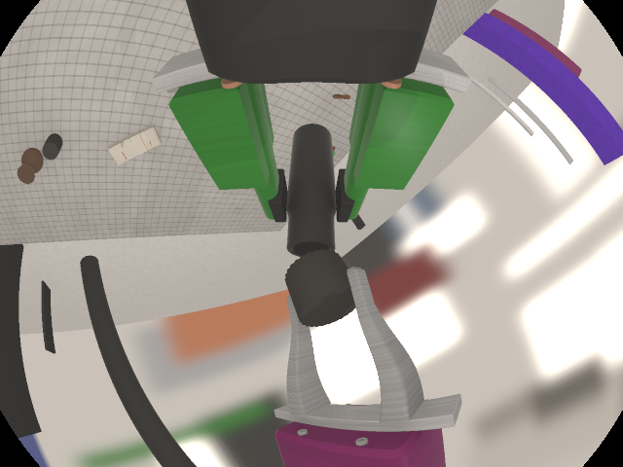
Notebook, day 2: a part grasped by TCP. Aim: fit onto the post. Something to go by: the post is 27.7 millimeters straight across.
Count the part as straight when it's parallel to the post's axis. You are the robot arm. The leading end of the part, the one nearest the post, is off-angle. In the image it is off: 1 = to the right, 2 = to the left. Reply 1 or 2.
2
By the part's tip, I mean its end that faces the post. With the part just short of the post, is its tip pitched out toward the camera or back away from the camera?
Back away from the camera
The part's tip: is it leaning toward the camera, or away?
away
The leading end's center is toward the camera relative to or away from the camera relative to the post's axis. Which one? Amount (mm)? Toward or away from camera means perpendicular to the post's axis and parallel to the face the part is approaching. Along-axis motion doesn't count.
0.0 mm
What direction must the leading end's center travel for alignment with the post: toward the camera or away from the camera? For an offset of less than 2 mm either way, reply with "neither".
neither
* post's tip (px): (310, 250)
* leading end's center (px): (314, 272)
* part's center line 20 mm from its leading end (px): (328, 301)
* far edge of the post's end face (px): (311, 257)
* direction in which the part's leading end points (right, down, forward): [-0.34, -0.61, 0.72]
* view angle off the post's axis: 68 deg
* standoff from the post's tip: 13.1 mm
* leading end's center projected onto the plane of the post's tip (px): (314, 250)
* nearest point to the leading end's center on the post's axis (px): (310, 272)
